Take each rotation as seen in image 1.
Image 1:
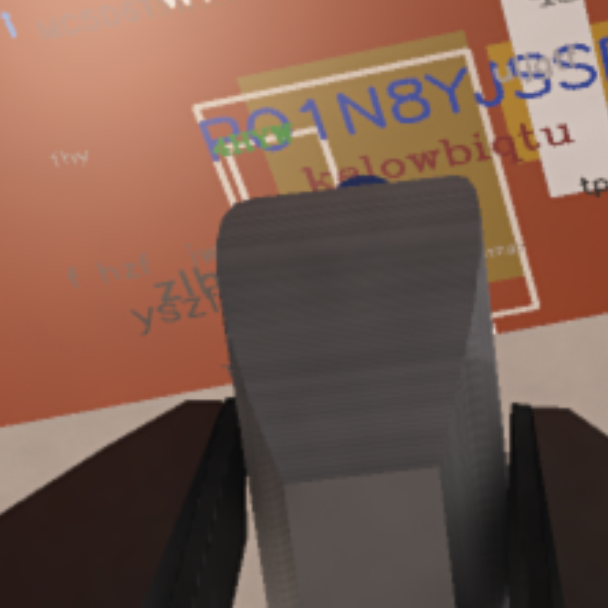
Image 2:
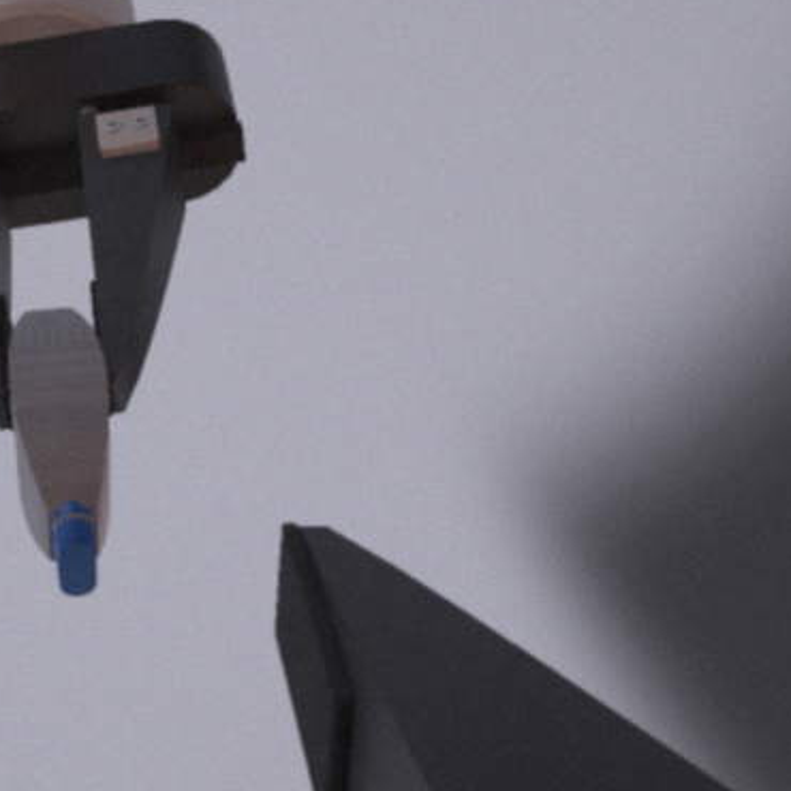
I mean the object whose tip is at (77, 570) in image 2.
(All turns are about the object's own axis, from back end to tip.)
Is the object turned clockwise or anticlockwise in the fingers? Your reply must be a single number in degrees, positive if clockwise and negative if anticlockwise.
-7.3

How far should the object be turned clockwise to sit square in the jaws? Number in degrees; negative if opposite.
+7.3
